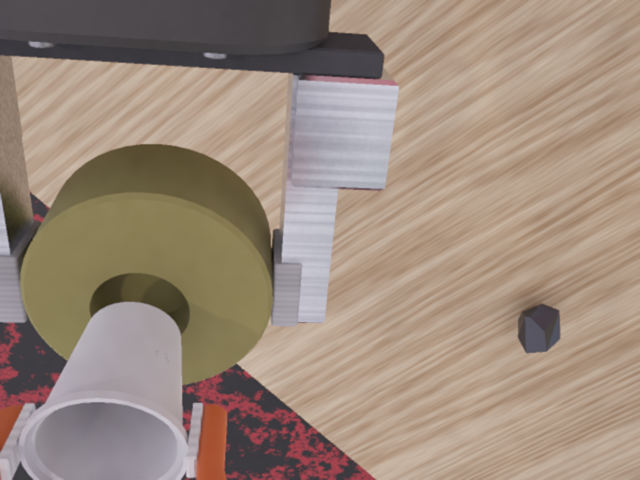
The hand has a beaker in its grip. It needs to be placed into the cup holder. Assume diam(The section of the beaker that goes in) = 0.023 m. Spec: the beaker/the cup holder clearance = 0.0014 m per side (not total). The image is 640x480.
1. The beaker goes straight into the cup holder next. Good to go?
Yes. It's lined up and straight, so push it straight in.
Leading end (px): (134, 338)
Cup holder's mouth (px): (140, 312)
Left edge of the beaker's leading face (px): (86, 329)
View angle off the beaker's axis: 43°
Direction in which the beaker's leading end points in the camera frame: [-0.08, -0.55, 0.83]
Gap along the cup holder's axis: 0.010 m
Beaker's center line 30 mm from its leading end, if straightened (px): (110, 434)
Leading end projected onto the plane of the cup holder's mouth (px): (140, 312)
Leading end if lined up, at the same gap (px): (134, 338)
